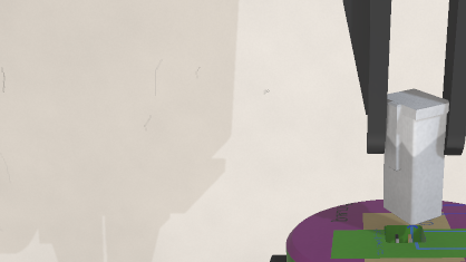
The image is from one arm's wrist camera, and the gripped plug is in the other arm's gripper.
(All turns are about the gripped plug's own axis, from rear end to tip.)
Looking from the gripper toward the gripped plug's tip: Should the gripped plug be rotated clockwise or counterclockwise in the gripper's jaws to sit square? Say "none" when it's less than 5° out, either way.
clockwise
